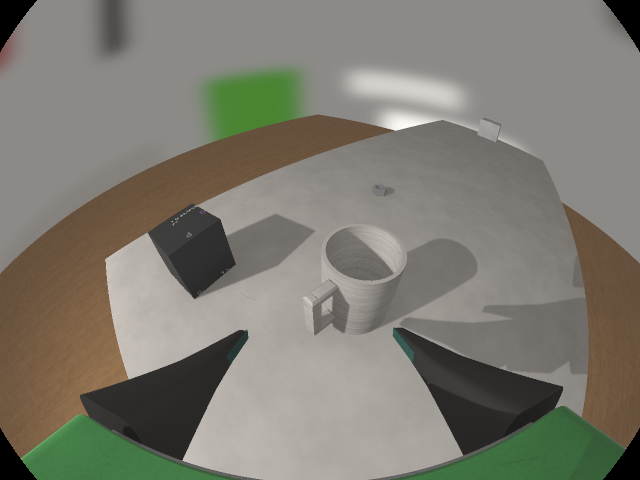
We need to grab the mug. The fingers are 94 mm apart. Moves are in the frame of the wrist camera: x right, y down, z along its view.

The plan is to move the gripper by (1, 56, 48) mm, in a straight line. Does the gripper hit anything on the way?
No
